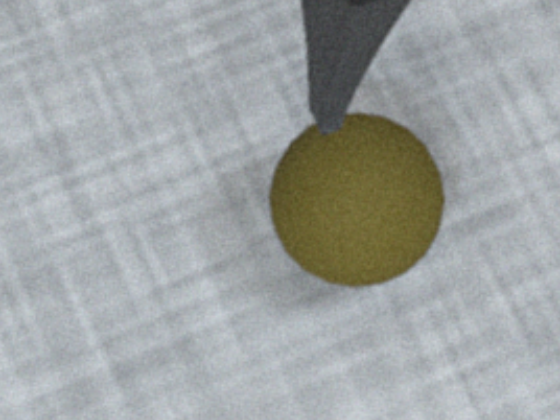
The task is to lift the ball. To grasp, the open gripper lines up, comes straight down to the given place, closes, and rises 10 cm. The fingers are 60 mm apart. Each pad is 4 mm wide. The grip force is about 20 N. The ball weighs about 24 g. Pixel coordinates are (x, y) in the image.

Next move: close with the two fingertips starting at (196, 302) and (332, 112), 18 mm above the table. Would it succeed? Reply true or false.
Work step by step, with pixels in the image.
Way in: clear.
The fingers overlap it by 17 mm from their tips.
They only catch its edge, so the first finger pushes it aside.
Answer: false
